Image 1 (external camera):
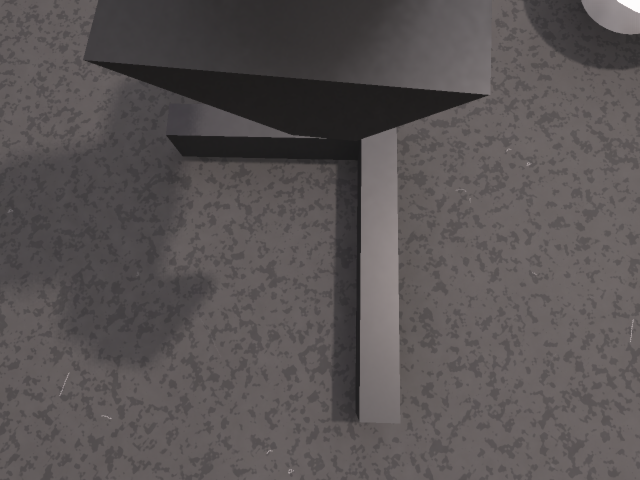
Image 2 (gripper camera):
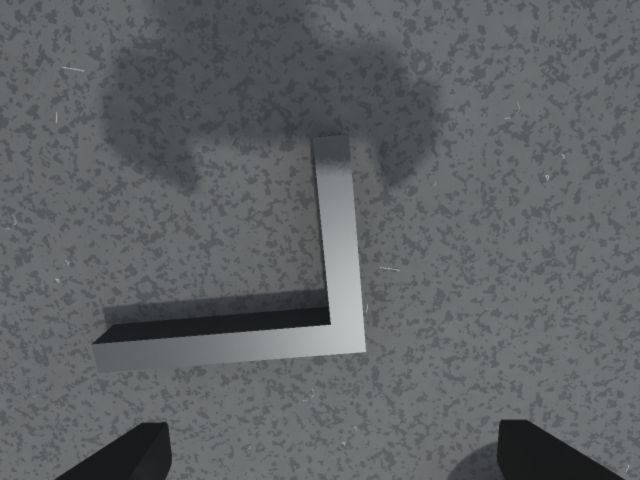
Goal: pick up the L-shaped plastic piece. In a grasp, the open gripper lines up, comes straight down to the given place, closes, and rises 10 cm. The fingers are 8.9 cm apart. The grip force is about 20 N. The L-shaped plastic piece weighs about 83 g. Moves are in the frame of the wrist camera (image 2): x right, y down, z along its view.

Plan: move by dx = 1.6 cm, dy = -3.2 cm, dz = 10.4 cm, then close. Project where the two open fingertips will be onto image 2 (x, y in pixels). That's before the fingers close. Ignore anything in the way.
[271, 285] and [446, 283]

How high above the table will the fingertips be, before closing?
1.7 cm

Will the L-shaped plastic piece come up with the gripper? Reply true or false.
true
